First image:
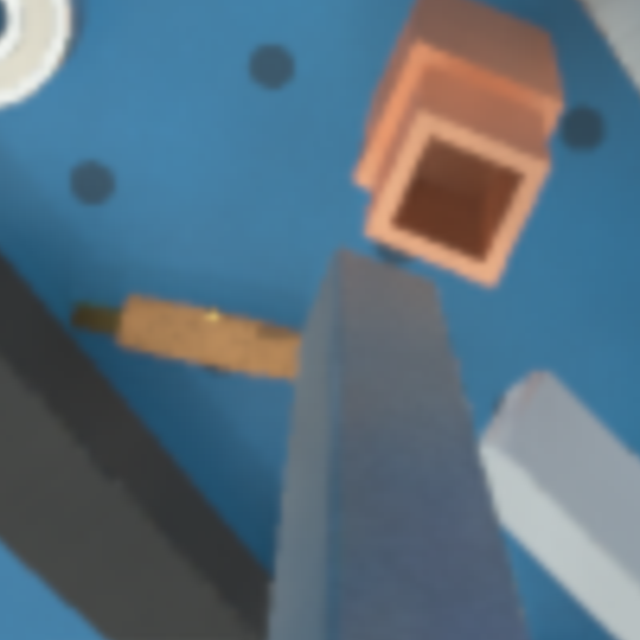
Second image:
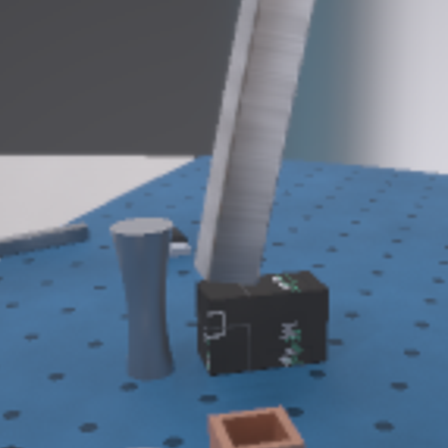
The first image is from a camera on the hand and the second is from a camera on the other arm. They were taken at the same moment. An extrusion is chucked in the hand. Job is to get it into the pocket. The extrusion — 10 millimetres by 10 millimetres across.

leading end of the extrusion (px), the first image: (367, 314)
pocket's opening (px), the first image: (456, 199)
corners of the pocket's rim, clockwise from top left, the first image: (429, 133), (525, 174), (483, 264), (388, 224)
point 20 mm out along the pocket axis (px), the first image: (455, 266)
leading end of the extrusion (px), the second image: (225, 274)
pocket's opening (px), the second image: (255, 429)
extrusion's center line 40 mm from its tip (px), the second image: (265, 62)
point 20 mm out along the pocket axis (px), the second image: (254, 336)
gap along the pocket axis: 30 mm
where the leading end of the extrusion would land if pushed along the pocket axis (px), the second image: (228, 415)
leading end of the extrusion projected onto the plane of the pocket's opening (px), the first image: (384, 205)
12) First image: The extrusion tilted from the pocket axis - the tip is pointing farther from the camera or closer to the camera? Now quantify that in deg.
farther, 10°
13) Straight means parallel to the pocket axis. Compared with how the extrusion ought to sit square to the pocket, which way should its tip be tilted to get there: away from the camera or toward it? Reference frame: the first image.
Toward it
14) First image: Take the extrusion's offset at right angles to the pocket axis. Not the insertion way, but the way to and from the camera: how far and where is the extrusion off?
1 mm too far from the camera
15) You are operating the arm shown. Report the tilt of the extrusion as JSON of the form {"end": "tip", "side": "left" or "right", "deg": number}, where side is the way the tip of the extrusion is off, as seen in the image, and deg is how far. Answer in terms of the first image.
{"end": "tip", "side": "left", "deg": 4}
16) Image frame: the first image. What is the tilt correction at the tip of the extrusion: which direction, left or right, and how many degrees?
Right, 4°
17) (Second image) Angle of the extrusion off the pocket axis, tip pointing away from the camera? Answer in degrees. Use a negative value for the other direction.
-2
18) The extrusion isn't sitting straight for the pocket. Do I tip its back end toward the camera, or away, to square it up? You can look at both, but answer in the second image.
Toward
